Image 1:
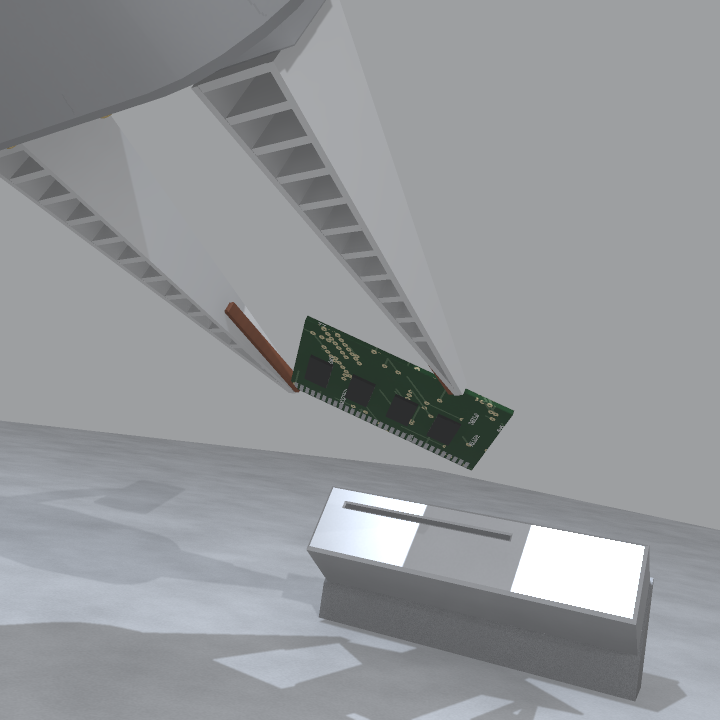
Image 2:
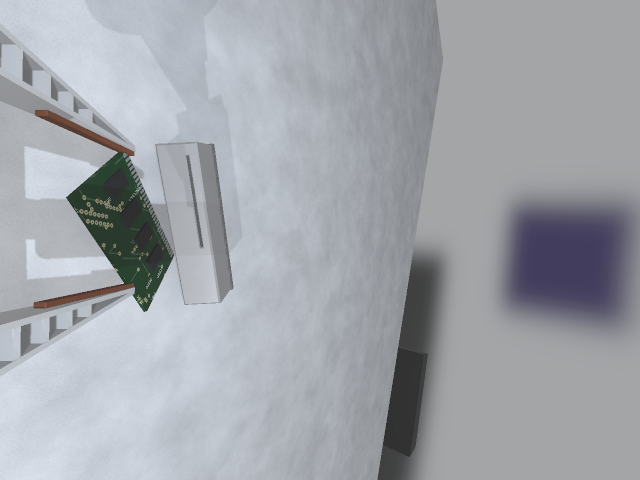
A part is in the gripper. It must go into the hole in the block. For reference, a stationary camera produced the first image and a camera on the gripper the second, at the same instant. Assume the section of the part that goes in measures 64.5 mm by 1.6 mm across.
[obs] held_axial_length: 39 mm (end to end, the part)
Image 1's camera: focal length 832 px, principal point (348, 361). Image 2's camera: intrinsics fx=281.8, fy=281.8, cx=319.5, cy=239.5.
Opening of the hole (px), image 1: (423, 520)
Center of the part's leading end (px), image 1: (380, 426)
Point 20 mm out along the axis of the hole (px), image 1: (412, 492)
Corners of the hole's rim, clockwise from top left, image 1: (347, 502), (508, 534), (506, 539), (346, 507)
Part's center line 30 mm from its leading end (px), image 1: (401, 380)
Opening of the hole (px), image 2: (194, 203)
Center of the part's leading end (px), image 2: (152, 209)
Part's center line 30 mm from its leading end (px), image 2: (124, 250)
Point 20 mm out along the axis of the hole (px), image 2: (181, 206)
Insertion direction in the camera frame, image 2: [-0.01, -0.24, 0.97]
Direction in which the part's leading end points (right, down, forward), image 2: [-0.05, -0.66, 0.75]
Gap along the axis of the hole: 57 mm
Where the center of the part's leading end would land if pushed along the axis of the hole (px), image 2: (197, 198)
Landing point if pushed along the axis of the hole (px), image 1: (418, 512)
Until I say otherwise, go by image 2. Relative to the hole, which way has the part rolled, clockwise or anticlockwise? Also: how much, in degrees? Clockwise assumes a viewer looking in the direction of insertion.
Clockwise, 3°
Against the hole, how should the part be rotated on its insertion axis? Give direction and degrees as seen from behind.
Anticlockwise 3°
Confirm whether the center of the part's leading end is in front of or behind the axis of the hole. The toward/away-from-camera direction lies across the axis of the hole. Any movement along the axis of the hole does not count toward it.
In front
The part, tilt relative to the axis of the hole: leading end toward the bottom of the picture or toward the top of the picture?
Up
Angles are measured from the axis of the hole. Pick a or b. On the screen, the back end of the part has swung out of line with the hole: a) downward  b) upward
a
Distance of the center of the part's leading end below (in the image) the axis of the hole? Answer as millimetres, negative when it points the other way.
-3
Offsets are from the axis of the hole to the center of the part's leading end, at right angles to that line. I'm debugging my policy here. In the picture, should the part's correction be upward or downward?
Downward
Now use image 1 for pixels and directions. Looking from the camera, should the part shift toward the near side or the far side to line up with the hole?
Near side
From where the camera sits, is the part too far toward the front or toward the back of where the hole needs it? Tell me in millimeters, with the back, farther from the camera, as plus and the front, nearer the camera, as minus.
+4 mm
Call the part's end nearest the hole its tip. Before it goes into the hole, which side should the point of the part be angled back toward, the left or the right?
It should be angled back toward the right.
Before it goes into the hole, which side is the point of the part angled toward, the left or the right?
It's angled toward the left.
